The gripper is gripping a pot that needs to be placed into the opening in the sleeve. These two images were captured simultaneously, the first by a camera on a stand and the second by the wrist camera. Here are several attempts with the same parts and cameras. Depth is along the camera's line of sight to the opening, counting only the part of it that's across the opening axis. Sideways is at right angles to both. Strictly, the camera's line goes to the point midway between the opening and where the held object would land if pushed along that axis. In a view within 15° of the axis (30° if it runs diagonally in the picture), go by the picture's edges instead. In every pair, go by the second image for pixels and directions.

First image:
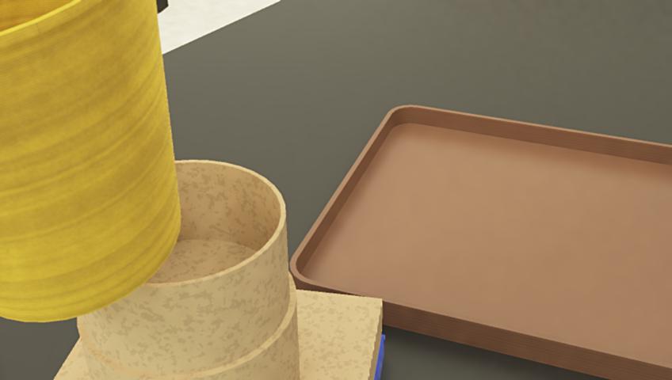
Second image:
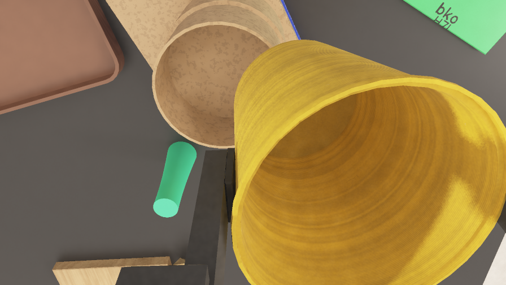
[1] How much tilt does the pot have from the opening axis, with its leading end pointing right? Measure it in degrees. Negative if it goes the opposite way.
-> -10

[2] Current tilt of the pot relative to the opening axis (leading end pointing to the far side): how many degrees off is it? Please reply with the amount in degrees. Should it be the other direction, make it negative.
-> 4

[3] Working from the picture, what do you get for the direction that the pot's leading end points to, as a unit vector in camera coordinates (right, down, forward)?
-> [-0.16, -0.47, 0.87]

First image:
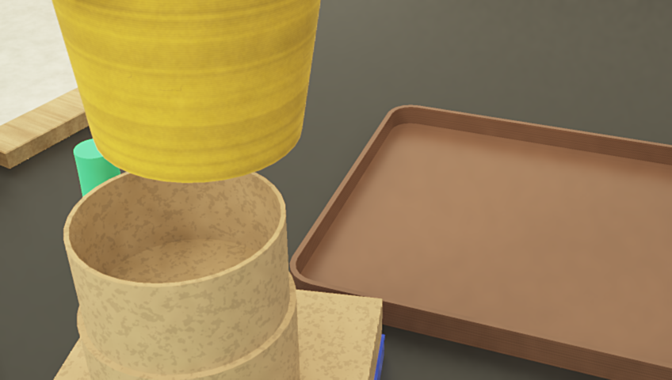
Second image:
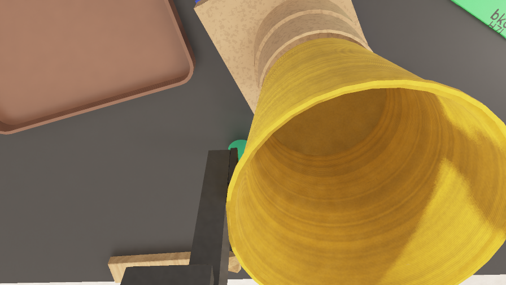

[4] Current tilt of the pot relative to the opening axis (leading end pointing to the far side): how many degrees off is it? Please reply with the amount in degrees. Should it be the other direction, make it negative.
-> 3

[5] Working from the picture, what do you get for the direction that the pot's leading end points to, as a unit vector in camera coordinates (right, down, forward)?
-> [0.00, -0.48, 0.88]

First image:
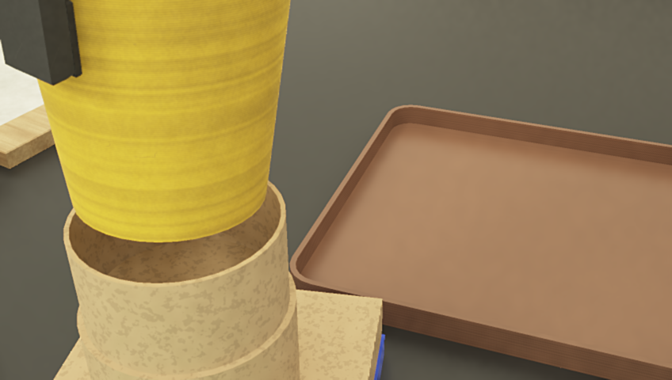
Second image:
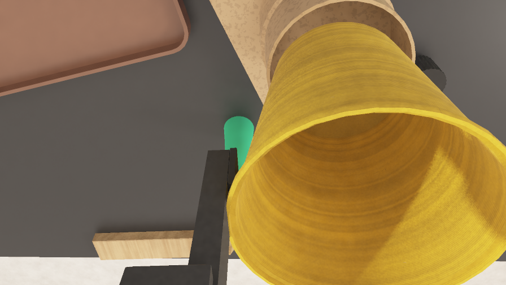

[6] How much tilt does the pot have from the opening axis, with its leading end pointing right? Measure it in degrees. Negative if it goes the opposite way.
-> 4

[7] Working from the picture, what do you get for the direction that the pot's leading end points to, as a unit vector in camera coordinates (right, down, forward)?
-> [0.08, -0.60, 0.80]

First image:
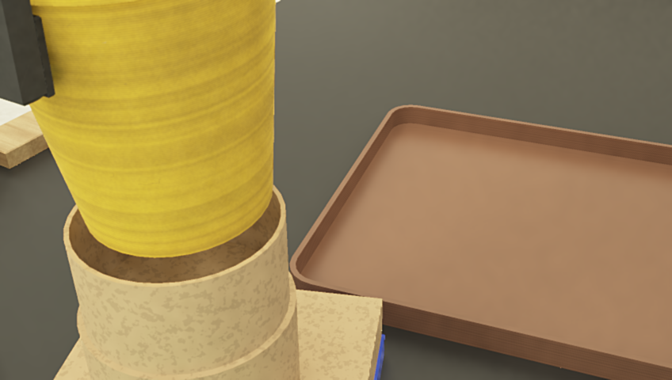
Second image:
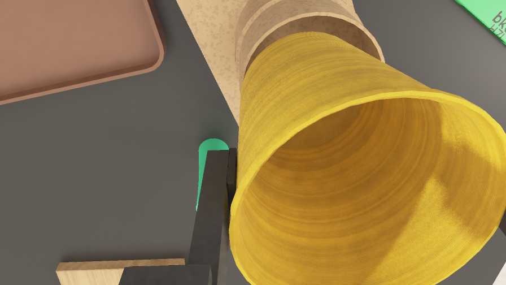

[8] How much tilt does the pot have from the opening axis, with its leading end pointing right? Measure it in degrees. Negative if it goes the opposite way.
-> -4

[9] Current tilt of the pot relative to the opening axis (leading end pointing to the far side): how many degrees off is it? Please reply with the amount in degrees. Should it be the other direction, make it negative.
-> -2

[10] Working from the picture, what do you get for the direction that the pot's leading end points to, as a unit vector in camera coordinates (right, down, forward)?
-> [-0.12, -0.53, 0.84]

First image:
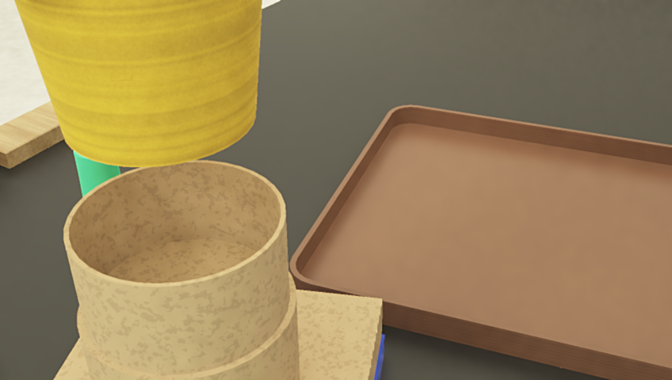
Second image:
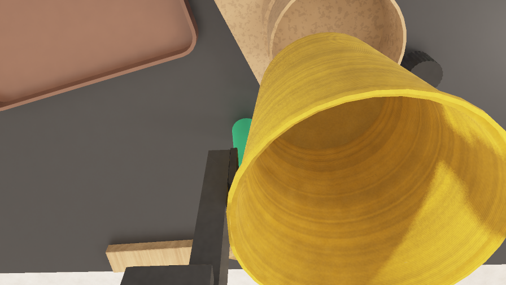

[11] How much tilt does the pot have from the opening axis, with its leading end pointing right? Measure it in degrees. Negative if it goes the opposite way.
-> 0

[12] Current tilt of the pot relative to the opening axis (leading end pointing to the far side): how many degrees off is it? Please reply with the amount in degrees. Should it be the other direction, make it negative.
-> 0

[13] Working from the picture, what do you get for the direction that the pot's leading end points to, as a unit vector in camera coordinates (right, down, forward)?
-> [0.00, -0.52, 0.85]

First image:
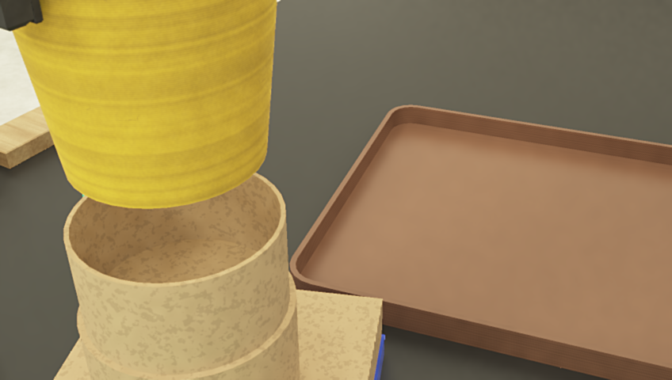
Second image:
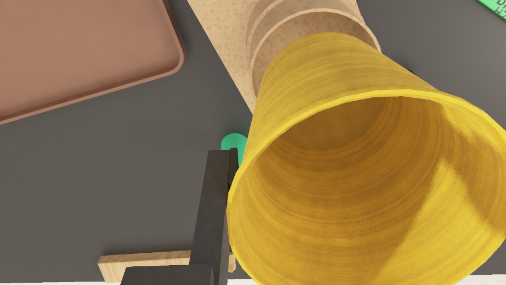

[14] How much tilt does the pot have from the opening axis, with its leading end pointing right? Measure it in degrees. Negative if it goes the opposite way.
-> 0

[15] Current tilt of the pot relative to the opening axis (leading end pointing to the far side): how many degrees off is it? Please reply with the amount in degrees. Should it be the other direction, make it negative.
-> 0

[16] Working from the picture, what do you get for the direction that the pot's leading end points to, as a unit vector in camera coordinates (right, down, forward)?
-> [0.00, -0.52, 0.85]
